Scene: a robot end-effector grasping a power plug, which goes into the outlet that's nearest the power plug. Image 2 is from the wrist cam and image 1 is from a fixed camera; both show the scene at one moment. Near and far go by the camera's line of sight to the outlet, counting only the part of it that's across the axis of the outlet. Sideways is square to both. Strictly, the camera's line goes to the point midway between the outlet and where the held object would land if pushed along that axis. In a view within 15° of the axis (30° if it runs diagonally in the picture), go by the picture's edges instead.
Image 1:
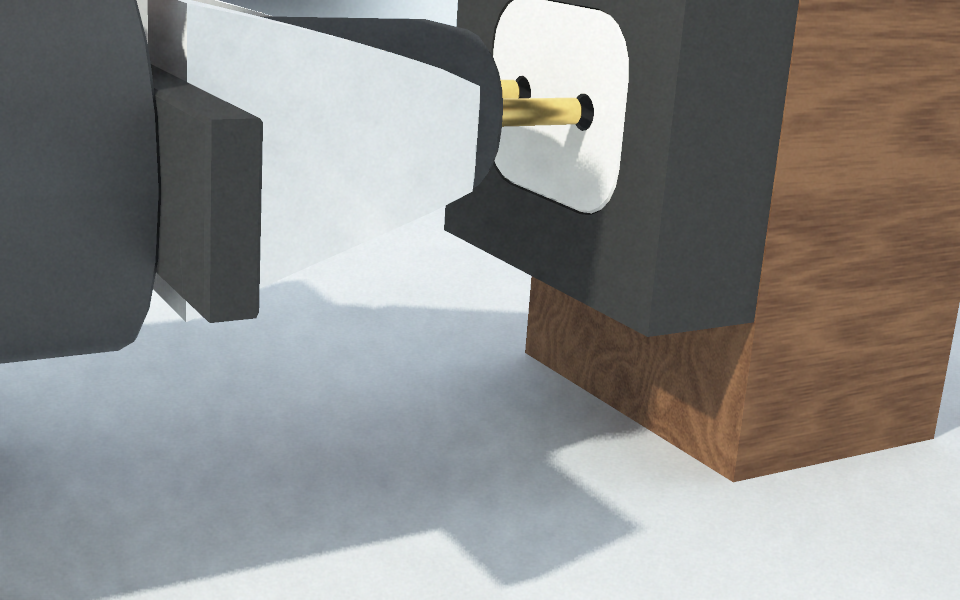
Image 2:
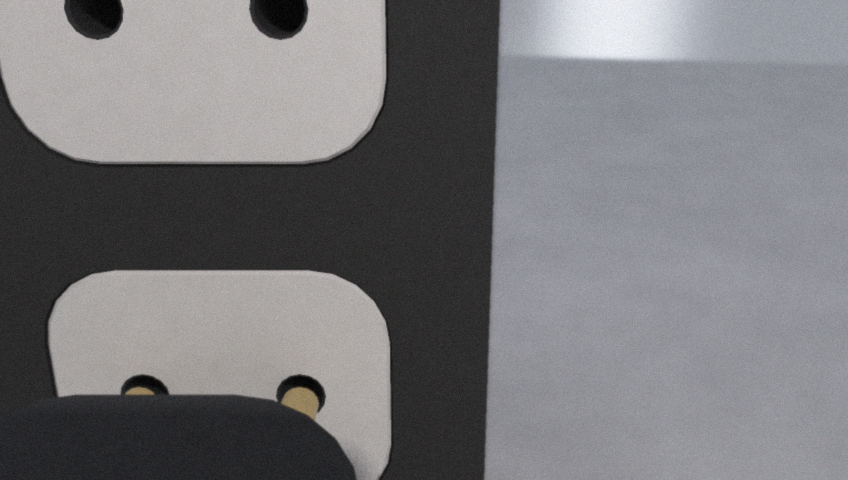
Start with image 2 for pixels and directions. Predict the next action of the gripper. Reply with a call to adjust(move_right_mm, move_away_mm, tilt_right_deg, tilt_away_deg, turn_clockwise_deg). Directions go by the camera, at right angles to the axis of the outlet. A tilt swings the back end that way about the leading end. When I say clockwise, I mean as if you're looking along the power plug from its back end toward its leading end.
adjust(-0.1, 0.4, 0, 0, 0)
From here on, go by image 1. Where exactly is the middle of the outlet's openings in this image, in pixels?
(551, 102)
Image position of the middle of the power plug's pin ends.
(544, 101)
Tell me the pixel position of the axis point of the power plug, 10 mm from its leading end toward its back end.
(493, 102)
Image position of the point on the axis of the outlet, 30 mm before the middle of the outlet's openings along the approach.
(391, 105)
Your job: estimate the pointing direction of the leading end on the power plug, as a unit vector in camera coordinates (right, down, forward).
[0.86, -0.09, 0.49]
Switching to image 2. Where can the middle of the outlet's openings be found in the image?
(223, 396)
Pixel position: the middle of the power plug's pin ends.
(221, 401)
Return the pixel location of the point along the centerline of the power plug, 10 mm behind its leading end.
(198, 450)
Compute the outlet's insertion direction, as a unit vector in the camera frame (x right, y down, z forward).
[0.00, -0.32, 0.95]
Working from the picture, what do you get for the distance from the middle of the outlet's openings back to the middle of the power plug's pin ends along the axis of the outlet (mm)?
1.6
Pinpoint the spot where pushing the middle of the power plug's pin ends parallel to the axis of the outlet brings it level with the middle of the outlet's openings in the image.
(225, 394)
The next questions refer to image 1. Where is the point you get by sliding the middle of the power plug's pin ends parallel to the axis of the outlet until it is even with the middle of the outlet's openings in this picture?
(552, 100)
